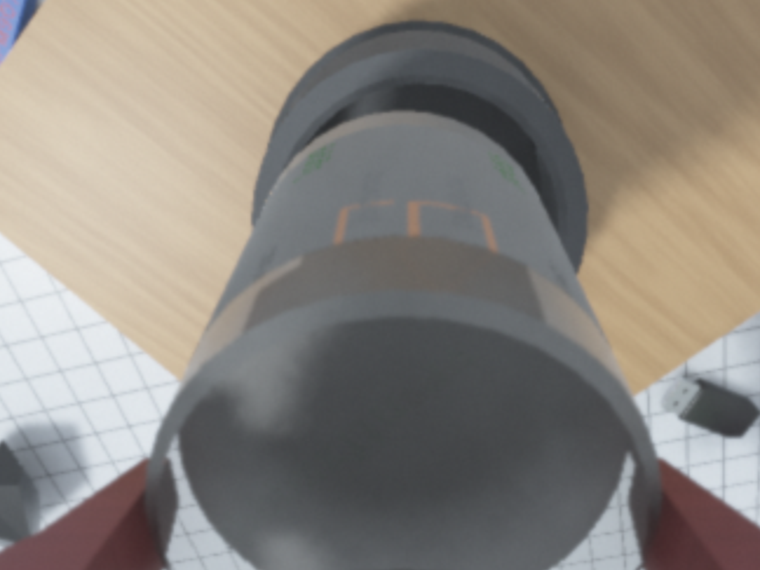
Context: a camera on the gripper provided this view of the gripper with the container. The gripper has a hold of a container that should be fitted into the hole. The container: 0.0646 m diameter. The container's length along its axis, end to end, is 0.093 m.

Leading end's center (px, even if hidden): (403, 268)
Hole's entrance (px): (419, 240)
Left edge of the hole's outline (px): (281, 244)
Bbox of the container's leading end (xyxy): [266, 120, 540, 387]
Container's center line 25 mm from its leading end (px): (403, 315)
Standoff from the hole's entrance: 23.7 mm
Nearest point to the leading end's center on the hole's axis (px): (421, 276)
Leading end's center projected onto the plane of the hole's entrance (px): (403, 233)
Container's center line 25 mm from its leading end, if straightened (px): (403, 315)

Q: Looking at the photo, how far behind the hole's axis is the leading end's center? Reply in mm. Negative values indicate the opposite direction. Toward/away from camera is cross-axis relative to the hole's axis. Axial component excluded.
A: -1.9

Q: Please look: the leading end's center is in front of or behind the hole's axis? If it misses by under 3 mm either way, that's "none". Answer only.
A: none

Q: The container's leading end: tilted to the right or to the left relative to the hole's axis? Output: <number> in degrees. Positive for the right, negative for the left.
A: 0

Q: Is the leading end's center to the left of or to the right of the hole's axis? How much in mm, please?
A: Left, 3.9 mm

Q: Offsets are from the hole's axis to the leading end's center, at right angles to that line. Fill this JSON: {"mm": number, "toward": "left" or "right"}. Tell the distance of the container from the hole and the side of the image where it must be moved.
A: {"mm": 3.9, "toward": "right"}
